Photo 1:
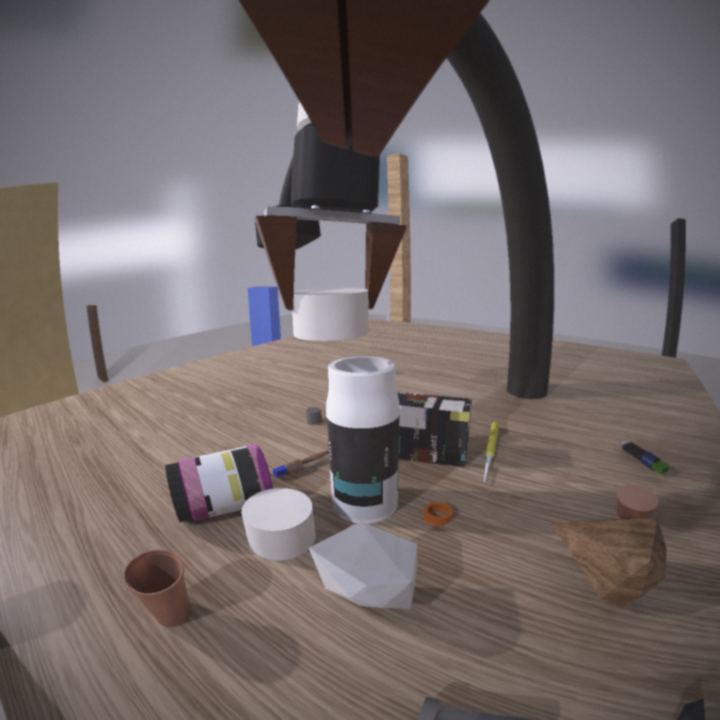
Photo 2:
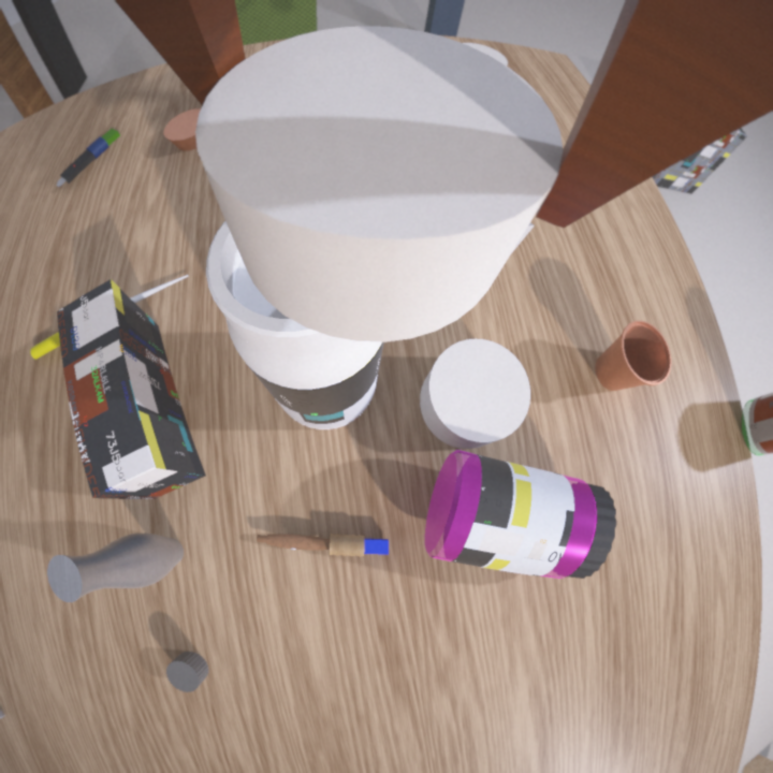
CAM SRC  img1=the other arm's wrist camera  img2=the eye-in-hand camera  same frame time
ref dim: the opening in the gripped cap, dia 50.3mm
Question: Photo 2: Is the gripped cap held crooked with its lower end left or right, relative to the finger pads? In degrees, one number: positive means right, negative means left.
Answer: -4
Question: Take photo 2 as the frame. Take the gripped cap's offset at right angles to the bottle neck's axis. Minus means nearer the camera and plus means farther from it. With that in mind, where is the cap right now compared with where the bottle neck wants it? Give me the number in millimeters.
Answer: -12 mm
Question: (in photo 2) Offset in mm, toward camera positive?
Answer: 12 mm
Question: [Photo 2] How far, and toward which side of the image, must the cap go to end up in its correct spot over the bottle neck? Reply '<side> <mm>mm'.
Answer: left 18mm
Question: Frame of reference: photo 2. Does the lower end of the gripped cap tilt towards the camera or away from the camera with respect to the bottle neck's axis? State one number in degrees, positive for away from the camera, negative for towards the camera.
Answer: 0
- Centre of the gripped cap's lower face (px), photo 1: (331, 333)
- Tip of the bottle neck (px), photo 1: (361, 364)
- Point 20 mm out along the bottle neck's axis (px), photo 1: (361, 337)
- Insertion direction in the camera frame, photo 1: [0.02, 0.96, 0.26]
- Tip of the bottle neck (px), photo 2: (294, 249)
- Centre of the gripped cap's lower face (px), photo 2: (372, 219)
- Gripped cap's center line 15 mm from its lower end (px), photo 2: (377, 166)
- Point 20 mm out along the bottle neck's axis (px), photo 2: (283, 200)
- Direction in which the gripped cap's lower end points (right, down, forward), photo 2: [-0.08, 0.26, 0.96]
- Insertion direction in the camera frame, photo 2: [-0.08, 0.26, 0.96]
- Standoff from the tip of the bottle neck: 25 mm
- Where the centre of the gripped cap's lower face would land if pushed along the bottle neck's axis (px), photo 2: (368, 282)
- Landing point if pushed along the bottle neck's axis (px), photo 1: (332, 367)
